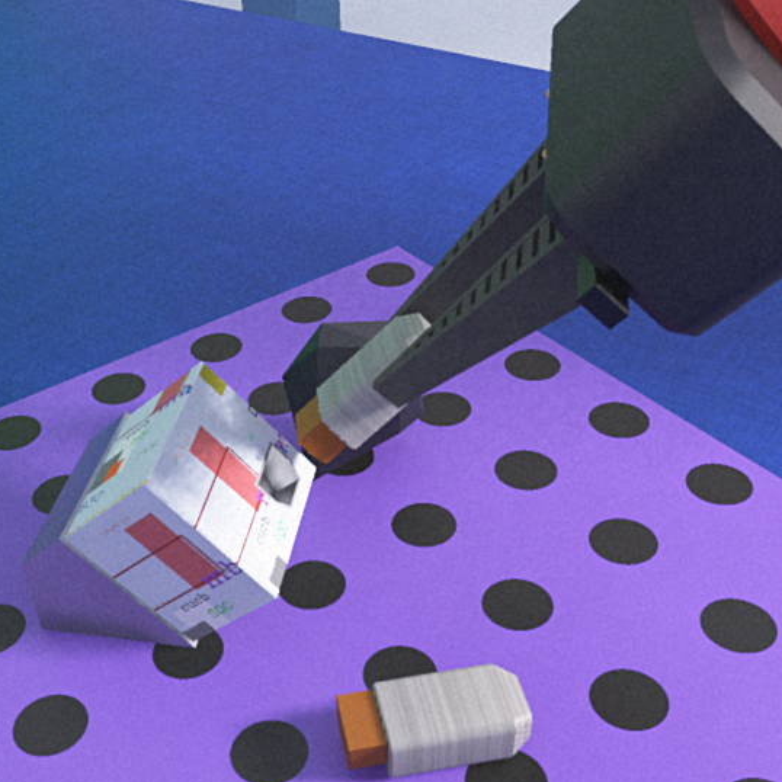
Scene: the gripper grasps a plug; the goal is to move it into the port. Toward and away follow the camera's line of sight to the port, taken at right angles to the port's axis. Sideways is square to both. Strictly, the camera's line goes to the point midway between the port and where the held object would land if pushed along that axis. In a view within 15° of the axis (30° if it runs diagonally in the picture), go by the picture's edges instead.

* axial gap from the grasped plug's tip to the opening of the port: 10.2 mm
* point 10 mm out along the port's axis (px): [302, 464]
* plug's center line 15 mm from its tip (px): [345, 410]
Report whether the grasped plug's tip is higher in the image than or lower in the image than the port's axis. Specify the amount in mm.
higher, 4.7 mm
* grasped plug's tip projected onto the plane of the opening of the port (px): [287, 456]
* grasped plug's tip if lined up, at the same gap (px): [303, 464]
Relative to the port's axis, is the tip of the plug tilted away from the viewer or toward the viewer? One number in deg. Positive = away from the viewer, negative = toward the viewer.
-16
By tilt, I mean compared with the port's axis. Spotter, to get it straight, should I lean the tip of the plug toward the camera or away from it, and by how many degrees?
Away from the camera, 16°
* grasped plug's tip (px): [310, 441]
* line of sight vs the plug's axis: 74°
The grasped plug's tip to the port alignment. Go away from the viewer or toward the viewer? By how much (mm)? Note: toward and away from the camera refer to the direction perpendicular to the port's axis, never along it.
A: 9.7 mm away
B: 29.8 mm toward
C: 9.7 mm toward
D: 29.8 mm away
C
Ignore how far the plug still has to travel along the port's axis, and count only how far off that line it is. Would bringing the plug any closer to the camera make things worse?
No
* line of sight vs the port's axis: 54°
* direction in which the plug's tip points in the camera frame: [-0.71, 0.61, 0.34]
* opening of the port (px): [280, 478]
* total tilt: 19°
